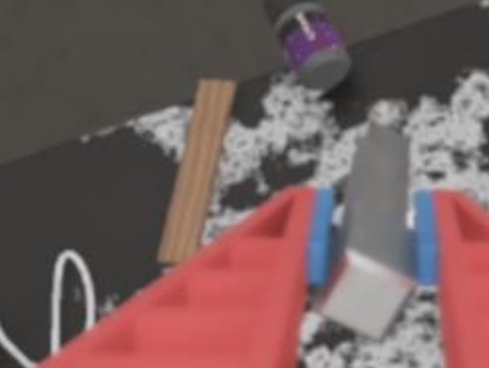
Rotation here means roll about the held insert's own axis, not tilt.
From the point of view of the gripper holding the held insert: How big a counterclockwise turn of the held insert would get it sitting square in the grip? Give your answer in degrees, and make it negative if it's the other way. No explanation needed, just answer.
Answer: +26
